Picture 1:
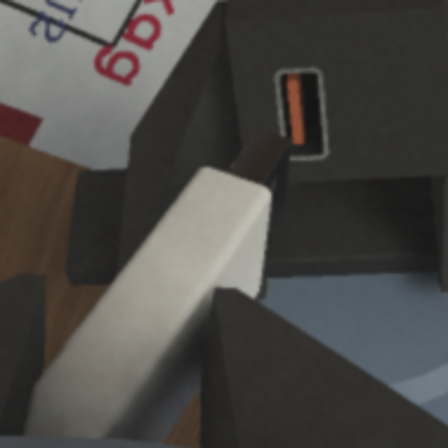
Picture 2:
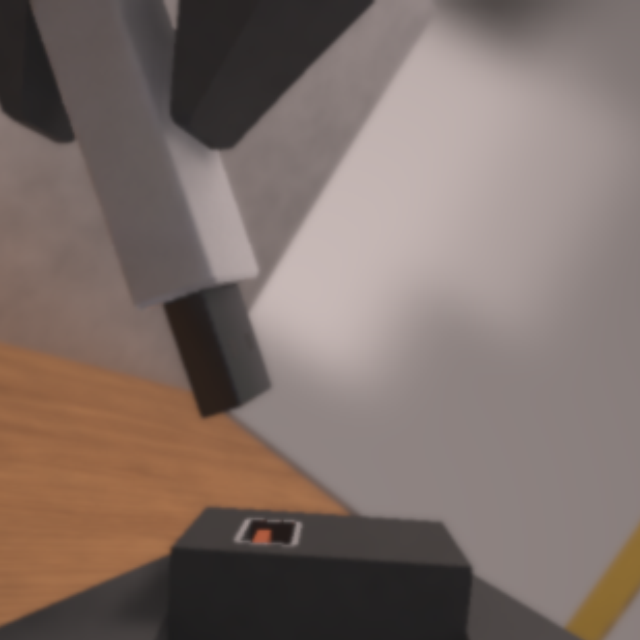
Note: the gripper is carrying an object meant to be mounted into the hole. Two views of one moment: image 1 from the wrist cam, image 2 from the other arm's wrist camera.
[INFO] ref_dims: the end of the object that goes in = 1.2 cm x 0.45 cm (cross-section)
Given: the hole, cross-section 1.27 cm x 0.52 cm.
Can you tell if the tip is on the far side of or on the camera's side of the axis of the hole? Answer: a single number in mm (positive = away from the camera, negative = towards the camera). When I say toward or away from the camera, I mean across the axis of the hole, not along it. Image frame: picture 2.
-0.2
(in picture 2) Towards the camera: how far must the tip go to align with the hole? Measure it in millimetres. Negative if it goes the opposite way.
-0.2
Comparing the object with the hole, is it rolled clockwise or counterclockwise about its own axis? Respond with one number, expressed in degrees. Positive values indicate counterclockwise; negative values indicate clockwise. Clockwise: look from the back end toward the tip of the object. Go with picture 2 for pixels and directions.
-12.1
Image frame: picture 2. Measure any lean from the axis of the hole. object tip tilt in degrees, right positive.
20.9
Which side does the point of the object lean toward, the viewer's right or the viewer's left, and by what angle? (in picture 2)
The viewer's right, 20.9°
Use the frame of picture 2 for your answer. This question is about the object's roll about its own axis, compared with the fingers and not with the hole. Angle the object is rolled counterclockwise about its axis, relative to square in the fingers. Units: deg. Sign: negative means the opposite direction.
3.0
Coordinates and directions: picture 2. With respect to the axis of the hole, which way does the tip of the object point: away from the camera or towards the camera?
away
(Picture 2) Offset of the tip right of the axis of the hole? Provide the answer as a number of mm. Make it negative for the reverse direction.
-3.8
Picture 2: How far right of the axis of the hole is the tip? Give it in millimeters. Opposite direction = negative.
-3.8
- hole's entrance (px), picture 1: [302, 115]
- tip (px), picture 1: [271, 170]
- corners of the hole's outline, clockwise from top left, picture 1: [278, 73], [317, 71], [324, 155], [287, 157]
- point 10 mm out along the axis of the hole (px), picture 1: [301, 152]
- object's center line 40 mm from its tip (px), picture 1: [114, 400]
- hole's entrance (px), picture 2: [269, 531]
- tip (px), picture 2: [239, 403]
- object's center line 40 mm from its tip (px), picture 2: [116, 46]
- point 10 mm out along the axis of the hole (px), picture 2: [274, 436]
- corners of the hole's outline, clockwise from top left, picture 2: [250, 519], [296, 522], [291, 545], [239, 541]
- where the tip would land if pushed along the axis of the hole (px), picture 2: [233, 530]
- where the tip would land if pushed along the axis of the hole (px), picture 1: [274, 120]
